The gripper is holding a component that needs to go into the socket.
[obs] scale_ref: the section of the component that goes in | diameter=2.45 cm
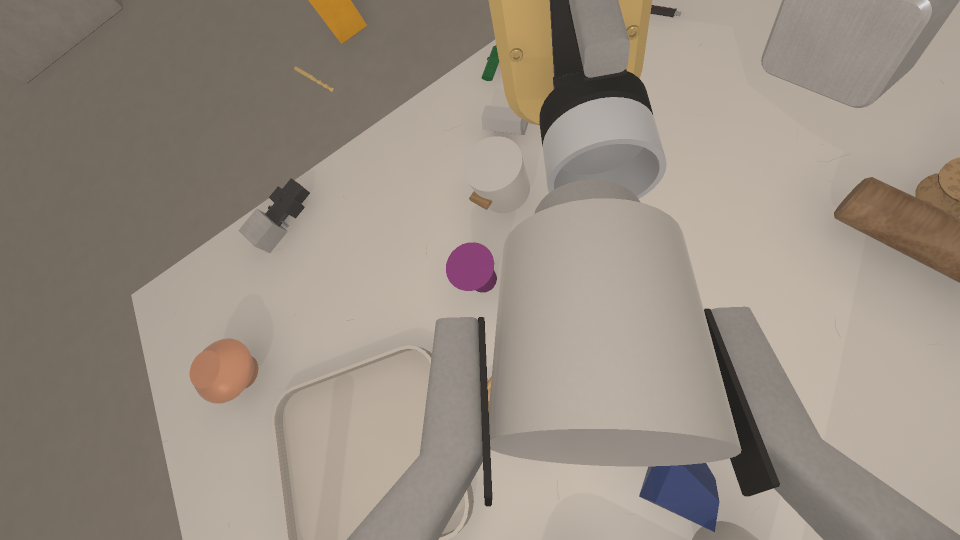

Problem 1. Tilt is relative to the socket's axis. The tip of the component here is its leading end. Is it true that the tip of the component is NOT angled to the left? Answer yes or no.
yes
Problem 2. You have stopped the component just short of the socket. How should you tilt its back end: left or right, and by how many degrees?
Right, 4°
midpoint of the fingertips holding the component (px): (589, 324)
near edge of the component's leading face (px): (579, 180)
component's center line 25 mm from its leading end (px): (593, 309)
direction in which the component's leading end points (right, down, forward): [0.06, -0.86, 0.50]
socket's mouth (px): (605, 179)
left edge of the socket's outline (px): (554, 191)
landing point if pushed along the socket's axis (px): (580, 180)
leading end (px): (586, 213)
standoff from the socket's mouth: 9.3 mm
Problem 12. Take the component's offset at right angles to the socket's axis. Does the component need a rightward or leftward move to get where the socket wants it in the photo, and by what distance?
Rightward, 5.7 mm
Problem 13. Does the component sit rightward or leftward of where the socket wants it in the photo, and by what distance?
Leftward, 5.7 mm
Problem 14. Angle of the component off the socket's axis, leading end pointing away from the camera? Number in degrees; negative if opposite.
6
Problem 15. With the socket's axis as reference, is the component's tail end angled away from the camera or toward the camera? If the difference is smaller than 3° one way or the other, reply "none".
toward
